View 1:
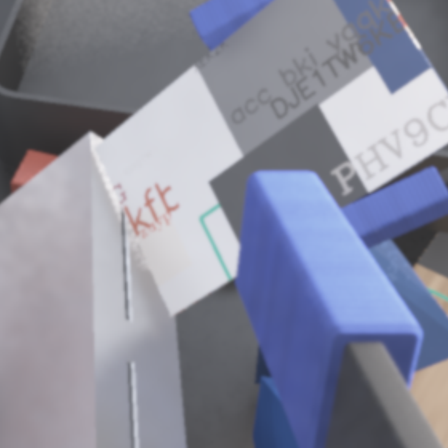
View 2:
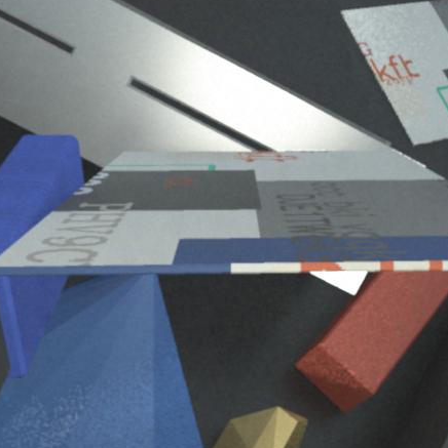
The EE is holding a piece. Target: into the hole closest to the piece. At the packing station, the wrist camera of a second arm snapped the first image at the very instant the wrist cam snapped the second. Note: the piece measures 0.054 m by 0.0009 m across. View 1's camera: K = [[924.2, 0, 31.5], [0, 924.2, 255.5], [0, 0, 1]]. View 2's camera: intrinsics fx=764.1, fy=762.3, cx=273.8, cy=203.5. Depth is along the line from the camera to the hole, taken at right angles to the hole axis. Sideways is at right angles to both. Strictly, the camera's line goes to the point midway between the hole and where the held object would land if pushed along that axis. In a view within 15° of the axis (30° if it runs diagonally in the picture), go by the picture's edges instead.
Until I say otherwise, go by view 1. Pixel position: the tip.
x=132, y=229
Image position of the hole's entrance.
x=125, y=237
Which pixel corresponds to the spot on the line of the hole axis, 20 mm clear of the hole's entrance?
x=179, y=201
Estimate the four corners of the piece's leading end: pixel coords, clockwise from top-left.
x=95, y=152, x=97, y=152, x=170, y=311, x=168, y=311
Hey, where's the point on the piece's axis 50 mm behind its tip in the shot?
x=277, y=123
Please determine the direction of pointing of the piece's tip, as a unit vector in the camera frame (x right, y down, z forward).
[-0.65, 0.50, 0.57]
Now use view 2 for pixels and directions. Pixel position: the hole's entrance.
x=252, y=144
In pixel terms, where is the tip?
x=260, y=153
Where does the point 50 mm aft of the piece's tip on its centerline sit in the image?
x=273, y=197
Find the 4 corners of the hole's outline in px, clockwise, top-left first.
x=136, y=80, x=367, y=200, x=364, y=206, x=133, y=86
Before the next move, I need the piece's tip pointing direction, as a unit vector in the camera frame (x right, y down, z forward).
[-0.05, -0.19, 0.98]
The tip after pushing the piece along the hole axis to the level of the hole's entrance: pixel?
x=260, y=152
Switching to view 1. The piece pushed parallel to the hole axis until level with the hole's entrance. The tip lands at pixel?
x=126, y=232
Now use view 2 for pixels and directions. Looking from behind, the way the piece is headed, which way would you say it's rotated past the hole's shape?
Counterclockwise.
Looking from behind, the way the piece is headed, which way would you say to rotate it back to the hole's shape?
Clockwise.
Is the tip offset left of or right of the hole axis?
right
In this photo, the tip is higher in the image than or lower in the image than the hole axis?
lower
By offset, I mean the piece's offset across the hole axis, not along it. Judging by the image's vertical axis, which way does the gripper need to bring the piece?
Up
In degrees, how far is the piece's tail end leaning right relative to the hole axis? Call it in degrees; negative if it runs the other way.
+2
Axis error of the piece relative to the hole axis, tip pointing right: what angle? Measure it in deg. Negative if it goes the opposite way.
-2
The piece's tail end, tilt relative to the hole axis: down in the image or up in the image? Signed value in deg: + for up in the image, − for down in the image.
-1
